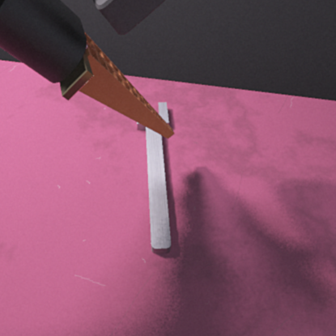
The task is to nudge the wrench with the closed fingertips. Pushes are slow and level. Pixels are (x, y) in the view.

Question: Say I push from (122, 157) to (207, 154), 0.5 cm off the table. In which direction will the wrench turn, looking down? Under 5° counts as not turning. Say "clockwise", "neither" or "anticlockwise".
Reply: clockwise
